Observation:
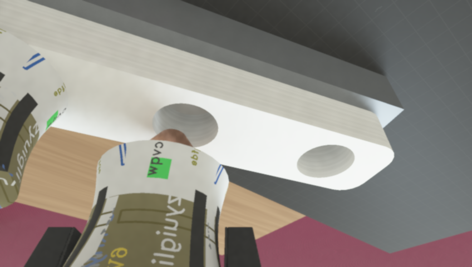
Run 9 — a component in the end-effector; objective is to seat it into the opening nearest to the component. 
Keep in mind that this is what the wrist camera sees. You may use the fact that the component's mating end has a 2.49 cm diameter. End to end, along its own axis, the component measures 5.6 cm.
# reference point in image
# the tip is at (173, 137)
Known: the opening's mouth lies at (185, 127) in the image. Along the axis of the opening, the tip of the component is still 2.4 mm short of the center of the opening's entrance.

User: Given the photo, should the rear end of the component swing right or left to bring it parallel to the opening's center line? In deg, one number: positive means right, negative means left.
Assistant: -0.1
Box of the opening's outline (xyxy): [152, 103, 218, 147]
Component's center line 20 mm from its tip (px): (164, 181)
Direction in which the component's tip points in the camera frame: [0.00, -0.76, 0.65]
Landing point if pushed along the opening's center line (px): (173, 133)
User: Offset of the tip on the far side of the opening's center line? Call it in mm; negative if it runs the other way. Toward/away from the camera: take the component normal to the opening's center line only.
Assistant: 4.6
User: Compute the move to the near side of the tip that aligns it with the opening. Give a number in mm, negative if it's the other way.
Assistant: 4.6
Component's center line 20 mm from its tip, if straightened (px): (164, 181)
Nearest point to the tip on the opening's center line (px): (184, 132)
